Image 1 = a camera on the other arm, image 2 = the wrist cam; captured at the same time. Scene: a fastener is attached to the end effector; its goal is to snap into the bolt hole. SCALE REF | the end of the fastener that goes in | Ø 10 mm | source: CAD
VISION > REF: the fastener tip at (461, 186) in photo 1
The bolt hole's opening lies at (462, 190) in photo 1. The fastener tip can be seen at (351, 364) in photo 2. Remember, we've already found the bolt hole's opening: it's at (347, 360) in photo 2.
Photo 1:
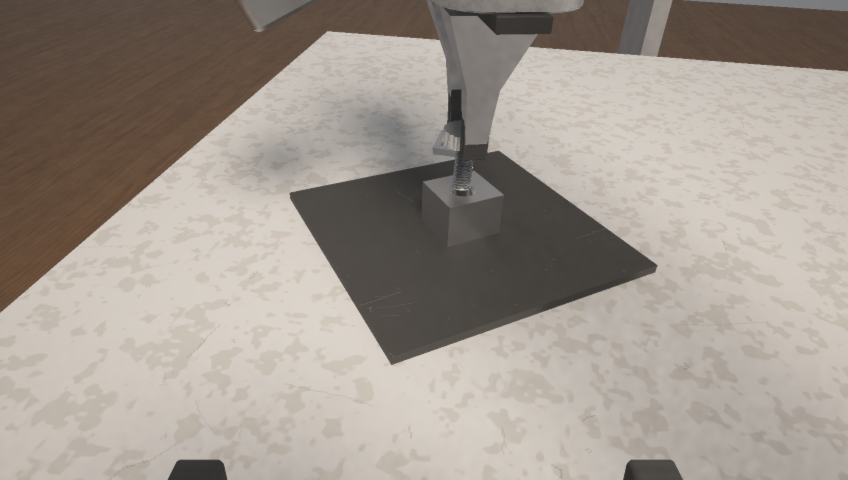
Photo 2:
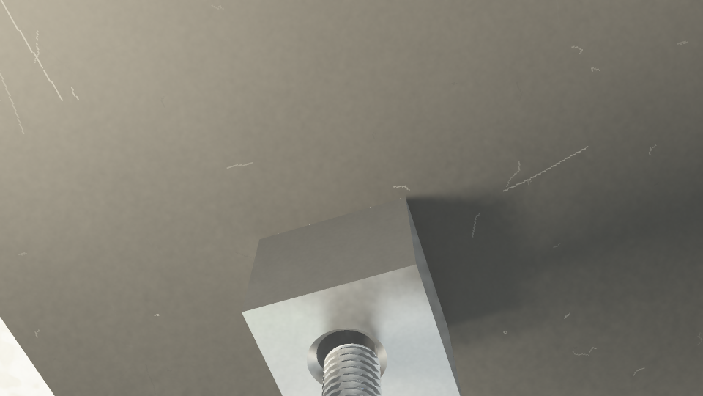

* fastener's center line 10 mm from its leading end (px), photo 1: (463, 169)
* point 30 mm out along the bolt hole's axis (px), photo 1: (467, 137)
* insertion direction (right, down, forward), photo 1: [-0.04, 0.82, 0.57]
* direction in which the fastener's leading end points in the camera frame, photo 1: [-0.05, 0.82, 0.57]
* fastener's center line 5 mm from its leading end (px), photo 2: (351, 385)
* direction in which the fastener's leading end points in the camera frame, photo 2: [0.00, -0.46, 0.89]
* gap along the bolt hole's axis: 1.7 mm
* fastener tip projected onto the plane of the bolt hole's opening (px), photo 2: (351, 358)
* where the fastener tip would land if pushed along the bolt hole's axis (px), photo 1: (461, 189)
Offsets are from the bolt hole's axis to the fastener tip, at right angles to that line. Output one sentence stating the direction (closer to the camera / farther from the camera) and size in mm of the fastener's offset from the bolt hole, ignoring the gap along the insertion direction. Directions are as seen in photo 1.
The fastener is 0.7 mm farther from the camera.
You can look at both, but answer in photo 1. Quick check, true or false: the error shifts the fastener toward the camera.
False
